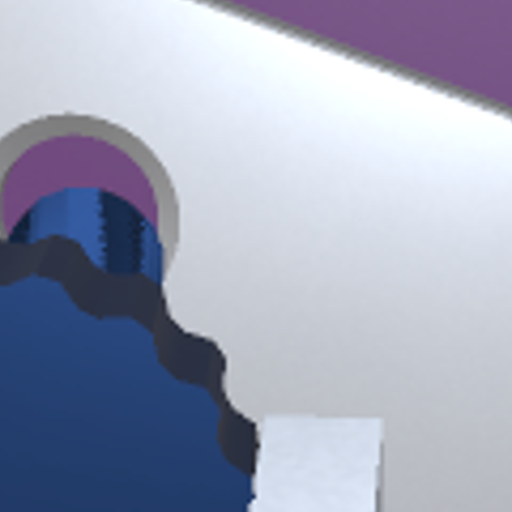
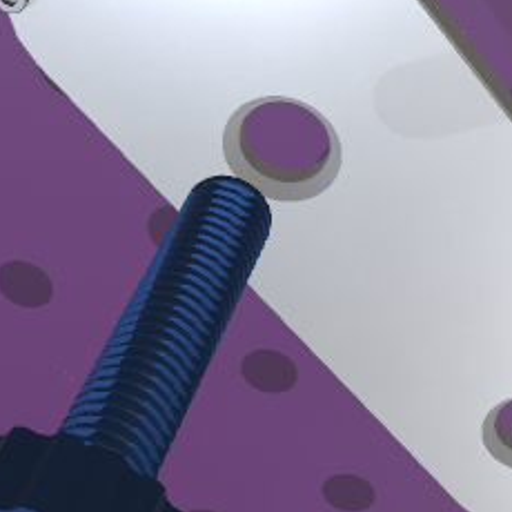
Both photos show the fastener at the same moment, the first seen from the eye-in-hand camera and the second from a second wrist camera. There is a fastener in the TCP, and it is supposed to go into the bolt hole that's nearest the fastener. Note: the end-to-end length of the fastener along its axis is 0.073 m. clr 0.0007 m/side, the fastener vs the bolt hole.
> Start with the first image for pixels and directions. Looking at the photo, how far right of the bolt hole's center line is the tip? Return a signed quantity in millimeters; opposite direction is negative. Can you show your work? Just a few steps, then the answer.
Tip at (85, 262), bolt hole at (72, 220)
Gap along the axis ≈ 18.7 mm
Pushed straight in, it lands at (119, 219)
Its miss has a component of 47.1 px right
Scale that way ≈ 12.35 px/mm
Offset = 47.1 / 12.35 = 3.8 mm
=> 3.8

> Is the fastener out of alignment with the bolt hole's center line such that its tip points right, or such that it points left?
Left
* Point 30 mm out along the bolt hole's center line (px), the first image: (7, 294)
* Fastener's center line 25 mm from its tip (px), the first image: (54, 337)
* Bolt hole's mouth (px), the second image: (281, 150)
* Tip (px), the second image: (230, 212)
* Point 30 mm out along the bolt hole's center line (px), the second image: (238, 276)
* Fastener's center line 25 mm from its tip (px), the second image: (174, 321)
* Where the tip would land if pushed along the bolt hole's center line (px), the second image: (258, 137)

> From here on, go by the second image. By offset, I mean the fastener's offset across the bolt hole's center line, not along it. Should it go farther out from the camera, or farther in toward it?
Farther out from the camera, 0.6 mm.

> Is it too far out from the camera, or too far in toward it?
Too far in toward the camera, 0.6 mm.

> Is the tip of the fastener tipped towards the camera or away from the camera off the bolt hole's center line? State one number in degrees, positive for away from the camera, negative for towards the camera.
1
